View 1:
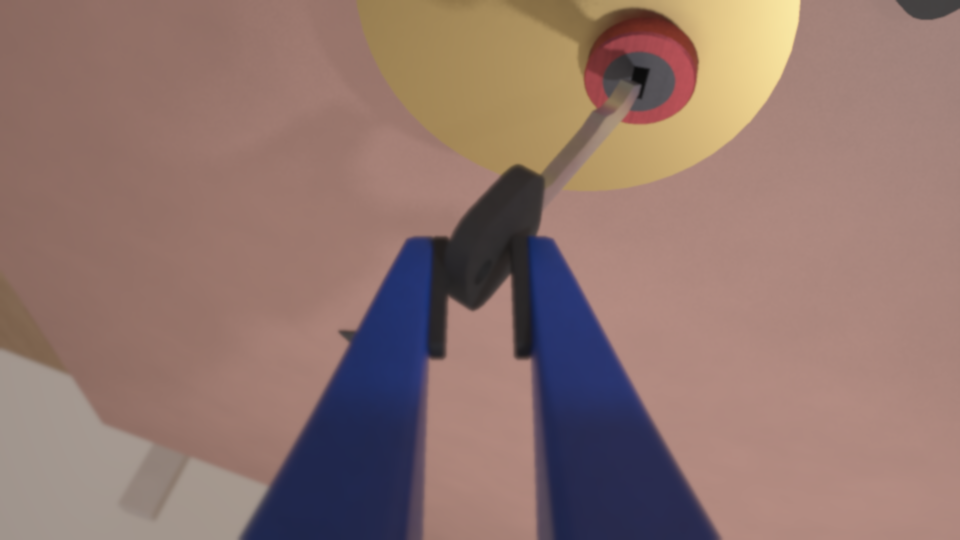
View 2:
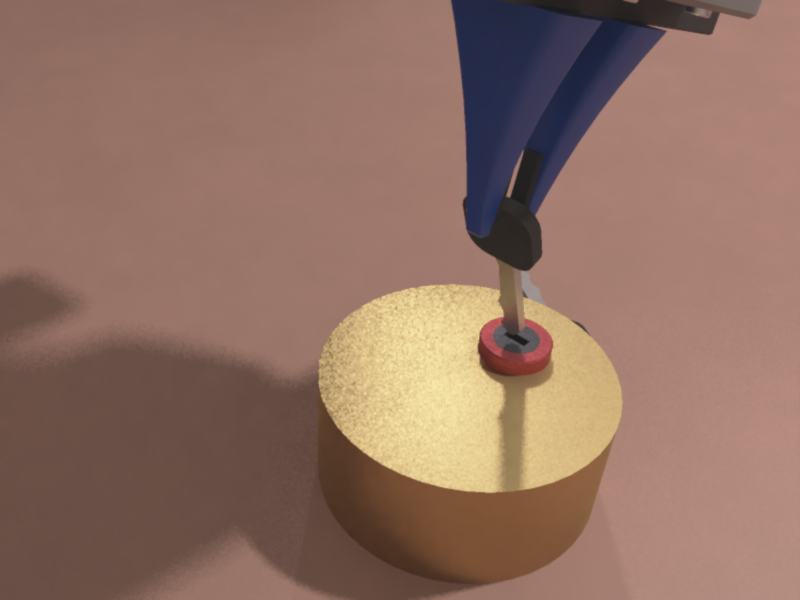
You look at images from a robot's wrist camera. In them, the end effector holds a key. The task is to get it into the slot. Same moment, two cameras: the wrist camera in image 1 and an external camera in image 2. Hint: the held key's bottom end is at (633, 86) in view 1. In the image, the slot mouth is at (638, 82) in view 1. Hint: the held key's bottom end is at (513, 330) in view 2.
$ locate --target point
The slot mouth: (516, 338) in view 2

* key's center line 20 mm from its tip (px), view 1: (571, 156)
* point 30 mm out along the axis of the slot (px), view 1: (612, 210)
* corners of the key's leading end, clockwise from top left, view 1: (627, 79), (640, 84), (638, 93), (625, 88)
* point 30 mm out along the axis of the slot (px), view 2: (534, 241)
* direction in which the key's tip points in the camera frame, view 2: [0.17, 0.59, 0.79]
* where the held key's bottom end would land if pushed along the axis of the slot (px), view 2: (511, 337)
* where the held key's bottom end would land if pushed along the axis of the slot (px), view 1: (634, 77)

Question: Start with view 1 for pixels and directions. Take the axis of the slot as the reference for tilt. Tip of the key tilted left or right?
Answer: Right

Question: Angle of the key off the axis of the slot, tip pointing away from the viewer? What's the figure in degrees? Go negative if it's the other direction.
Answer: -0.3

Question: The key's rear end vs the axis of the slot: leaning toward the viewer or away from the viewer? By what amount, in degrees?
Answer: 0.3° away

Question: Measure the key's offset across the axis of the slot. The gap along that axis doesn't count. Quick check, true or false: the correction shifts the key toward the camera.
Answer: False

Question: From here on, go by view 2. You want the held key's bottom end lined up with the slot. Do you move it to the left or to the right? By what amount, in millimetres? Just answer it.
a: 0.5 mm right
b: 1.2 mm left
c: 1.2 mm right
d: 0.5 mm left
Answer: c

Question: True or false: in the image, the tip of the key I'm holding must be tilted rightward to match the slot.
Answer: False

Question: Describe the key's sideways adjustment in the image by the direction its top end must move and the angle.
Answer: Right, 9.0°
